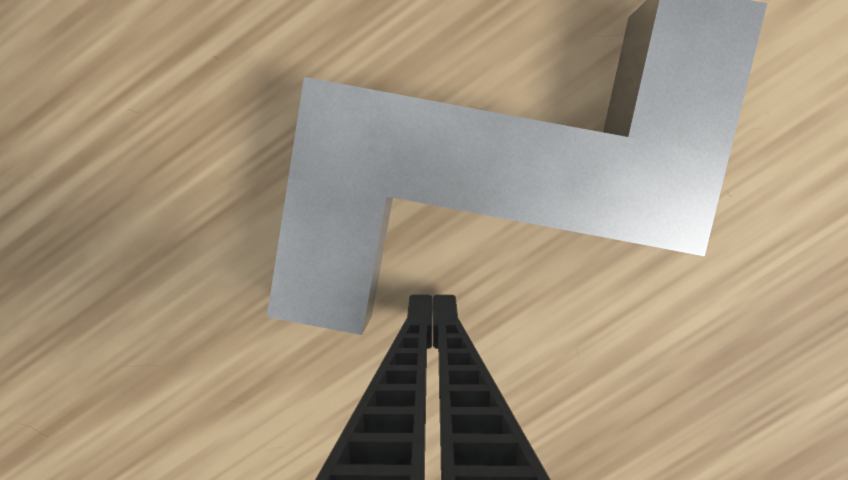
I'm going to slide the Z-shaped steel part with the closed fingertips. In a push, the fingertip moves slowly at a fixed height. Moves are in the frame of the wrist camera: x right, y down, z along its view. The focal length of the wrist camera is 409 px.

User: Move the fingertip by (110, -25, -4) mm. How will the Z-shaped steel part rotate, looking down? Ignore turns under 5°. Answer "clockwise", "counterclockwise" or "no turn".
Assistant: no turn
